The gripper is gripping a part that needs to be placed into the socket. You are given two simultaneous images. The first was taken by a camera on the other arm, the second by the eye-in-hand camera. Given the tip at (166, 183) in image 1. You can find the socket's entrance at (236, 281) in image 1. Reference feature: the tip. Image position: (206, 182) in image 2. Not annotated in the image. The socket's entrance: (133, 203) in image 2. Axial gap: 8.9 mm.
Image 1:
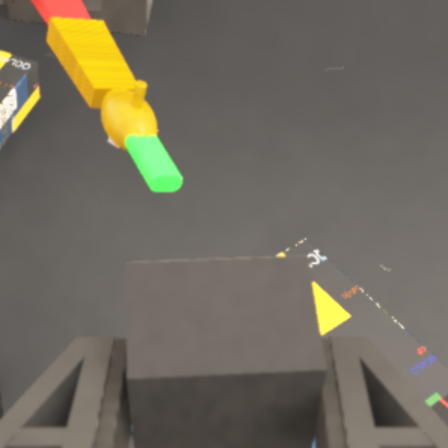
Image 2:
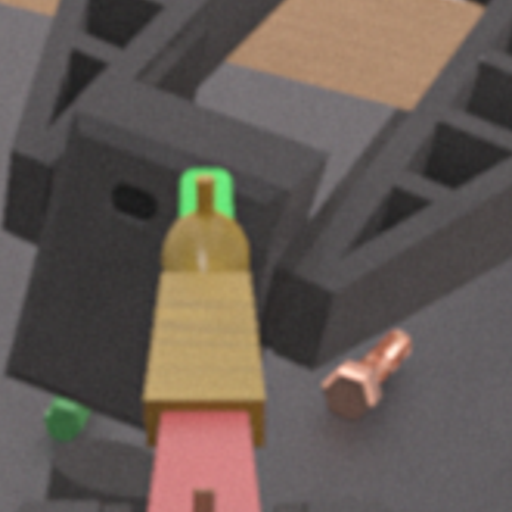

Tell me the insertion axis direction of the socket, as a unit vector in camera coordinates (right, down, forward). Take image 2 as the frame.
[0.29, -0.33, 0.90]

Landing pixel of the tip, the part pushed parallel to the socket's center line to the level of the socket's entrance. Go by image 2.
(237, 159)

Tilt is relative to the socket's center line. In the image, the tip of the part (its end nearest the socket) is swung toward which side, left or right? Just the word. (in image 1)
right

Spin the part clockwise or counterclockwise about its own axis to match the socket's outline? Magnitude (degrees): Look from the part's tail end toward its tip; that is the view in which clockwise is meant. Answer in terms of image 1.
Clockwise, 16°

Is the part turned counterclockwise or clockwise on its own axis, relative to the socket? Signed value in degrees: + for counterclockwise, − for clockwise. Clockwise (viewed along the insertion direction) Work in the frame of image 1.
16

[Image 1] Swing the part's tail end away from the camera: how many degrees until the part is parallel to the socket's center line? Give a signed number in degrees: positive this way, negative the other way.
-5

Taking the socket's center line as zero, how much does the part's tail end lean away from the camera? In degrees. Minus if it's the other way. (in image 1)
5

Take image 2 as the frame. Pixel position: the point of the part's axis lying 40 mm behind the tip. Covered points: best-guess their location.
(204, 462)

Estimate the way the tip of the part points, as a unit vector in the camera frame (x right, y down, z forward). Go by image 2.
[0.01, -0.52, 0.86]

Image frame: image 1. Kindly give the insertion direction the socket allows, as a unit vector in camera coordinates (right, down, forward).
[0.07, 0.79, -0.61]

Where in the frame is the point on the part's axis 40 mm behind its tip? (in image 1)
(65, 15)

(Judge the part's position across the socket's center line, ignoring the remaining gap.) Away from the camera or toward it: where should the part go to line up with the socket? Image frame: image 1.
Away from it

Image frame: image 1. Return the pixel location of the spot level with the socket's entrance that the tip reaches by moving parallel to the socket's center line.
(169, 243)

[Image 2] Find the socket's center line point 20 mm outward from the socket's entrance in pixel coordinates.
(47, 264)

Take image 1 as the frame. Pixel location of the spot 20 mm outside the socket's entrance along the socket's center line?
(224, 157)

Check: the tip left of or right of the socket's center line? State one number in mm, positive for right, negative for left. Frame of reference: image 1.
-7.0
